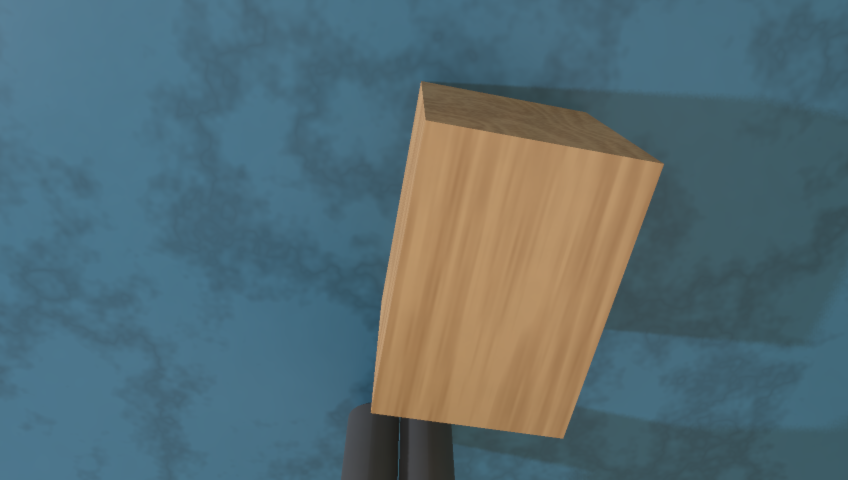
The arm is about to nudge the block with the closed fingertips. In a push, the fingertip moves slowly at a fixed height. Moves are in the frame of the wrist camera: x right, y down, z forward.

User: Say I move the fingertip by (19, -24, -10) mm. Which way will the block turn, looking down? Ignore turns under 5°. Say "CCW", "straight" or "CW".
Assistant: CCW

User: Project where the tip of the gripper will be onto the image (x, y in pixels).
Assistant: (496, 311)

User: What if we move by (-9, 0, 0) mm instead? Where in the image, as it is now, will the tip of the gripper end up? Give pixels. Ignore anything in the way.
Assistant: (359, 420)
